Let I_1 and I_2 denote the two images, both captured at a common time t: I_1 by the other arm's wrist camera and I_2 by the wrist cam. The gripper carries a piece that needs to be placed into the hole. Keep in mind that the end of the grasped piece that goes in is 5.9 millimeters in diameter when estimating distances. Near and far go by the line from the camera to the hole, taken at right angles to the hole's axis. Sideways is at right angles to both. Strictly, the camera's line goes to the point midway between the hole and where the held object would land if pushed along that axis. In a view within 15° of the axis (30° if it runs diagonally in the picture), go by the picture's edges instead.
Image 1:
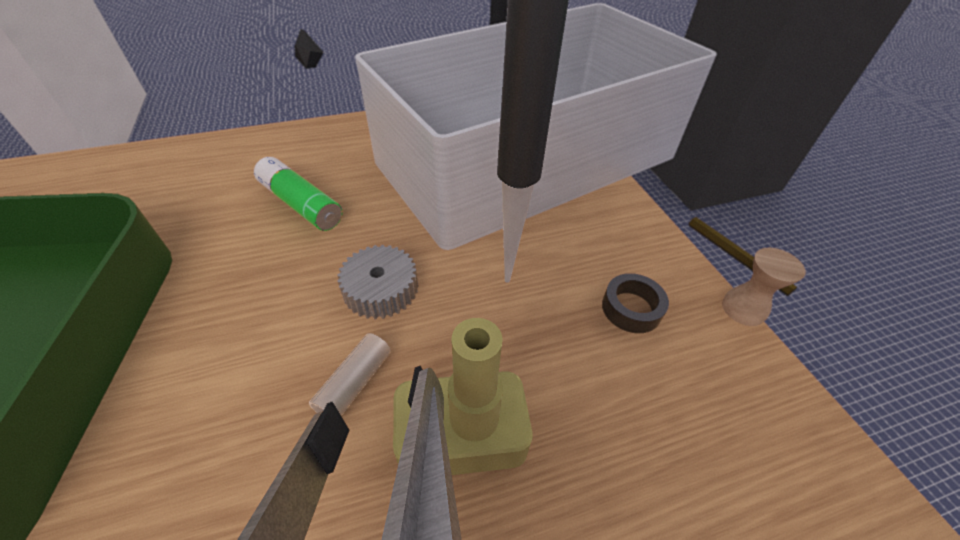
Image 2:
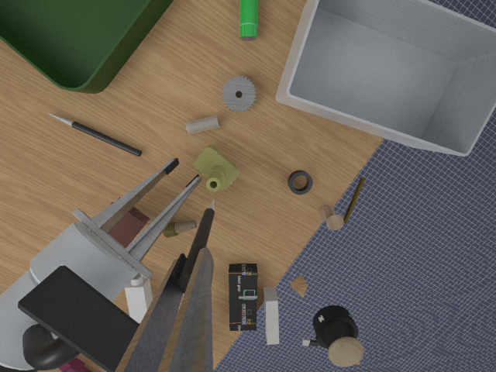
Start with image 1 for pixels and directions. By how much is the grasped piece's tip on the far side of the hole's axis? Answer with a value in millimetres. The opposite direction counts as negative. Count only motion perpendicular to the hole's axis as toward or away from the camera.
-1.5
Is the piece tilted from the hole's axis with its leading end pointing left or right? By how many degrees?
0°
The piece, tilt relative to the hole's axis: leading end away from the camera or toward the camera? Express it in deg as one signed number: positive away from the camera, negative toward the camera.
0
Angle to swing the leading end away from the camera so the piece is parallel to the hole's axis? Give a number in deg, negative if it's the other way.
0
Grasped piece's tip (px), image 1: (507, 280)
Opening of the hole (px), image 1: (477, 338)
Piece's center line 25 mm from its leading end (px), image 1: (517, 191)
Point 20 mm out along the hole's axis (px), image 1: (478, 292)
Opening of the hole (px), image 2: (213, 184)
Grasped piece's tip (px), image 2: (213, 200)
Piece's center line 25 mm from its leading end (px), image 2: (210, 210)
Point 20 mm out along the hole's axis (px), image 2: (211, 190)
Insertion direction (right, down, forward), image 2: [-0.03, -0.27, 0.96]
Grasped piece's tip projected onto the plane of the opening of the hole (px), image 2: (216, 190)
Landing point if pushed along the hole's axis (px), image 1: (500, 345)
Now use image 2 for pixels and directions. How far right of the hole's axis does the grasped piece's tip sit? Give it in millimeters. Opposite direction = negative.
4.6
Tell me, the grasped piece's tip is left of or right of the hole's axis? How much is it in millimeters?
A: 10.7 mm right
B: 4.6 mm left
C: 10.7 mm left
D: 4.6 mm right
D
